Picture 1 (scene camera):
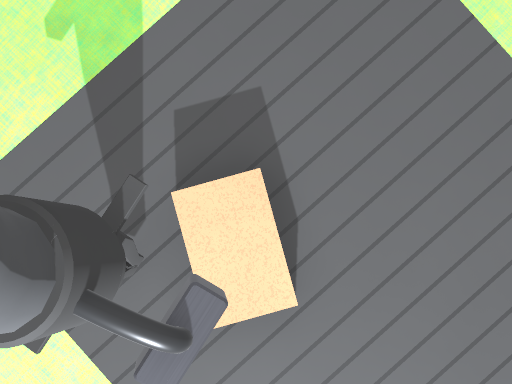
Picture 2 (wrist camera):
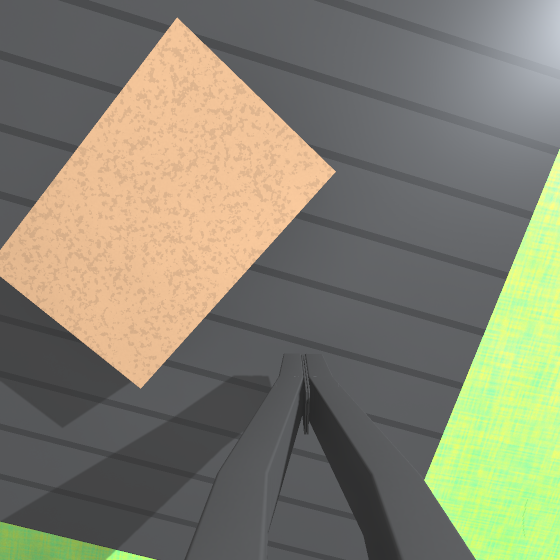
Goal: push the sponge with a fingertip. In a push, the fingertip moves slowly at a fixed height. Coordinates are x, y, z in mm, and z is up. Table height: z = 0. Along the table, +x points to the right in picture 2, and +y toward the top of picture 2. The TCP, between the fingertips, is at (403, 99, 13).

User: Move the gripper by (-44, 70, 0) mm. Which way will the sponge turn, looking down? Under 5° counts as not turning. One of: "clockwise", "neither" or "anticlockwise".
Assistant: anticlockwise
